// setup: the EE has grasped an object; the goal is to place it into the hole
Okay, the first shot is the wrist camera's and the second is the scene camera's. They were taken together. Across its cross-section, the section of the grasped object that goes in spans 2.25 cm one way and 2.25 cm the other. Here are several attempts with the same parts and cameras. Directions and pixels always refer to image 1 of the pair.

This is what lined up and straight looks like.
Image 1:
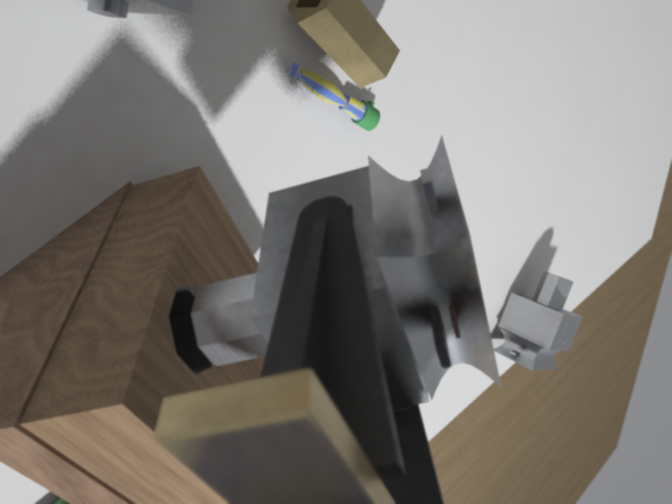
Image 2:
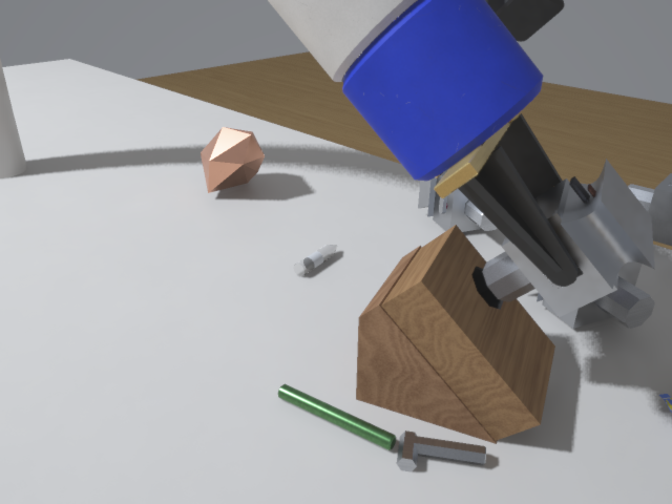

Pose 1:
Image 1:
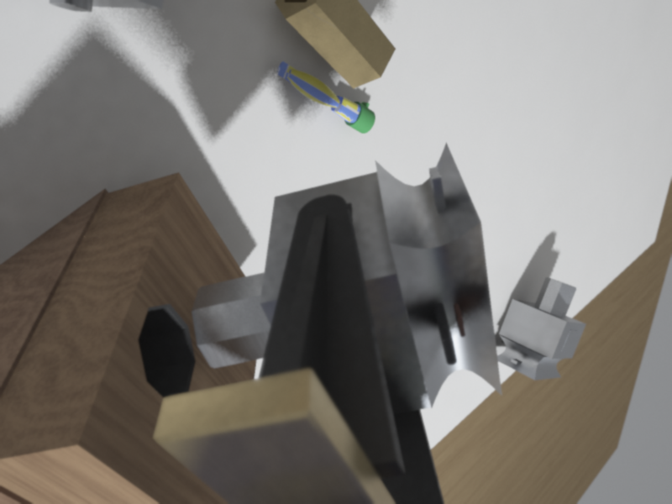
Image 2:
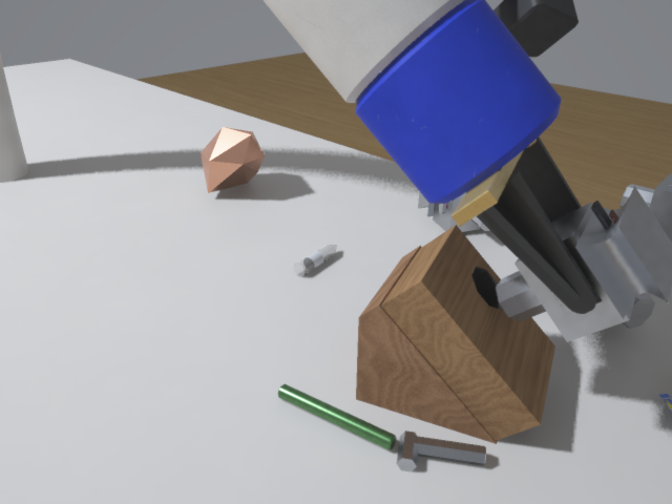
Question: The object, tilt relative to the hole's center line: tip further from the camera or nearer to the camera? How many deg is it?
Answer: 4 deg nearer
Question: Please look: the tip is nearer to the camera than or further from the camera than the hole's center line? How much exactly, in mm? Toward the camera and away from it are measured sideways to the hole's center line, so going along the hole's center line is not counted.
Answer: 10.8 mm further
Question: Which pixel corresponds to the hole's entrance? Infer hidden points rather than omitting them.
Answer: [169, 351]

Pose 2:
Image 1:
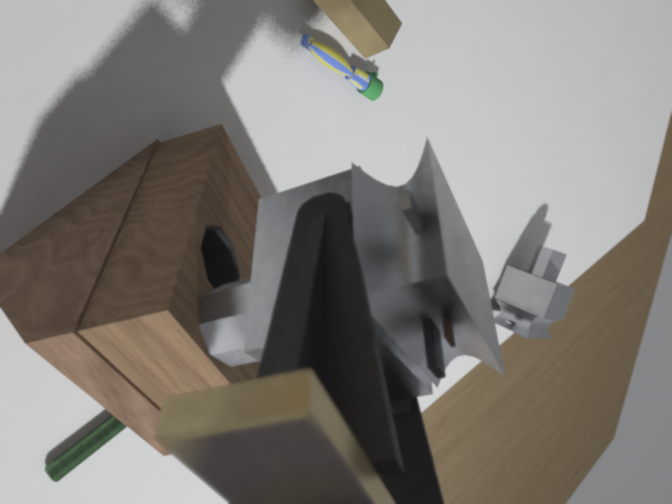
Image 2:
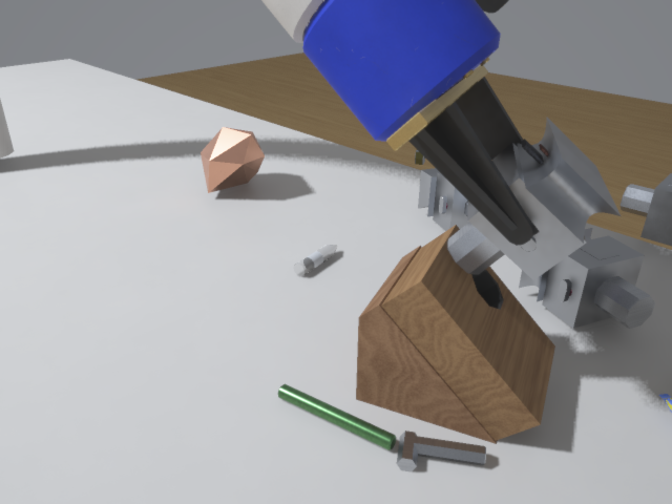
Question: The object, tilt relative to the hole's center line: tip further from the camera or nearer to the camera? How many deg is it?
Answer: 8 deg further
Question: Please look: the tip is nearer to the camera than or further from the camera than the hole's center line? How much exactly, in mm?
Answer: 13.2 mm nearer
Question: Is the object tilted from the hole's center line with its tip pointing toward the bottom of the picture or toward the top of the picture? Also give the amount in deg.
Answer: 1 deg down
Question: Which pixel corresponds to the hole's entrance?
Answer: [221, 262]
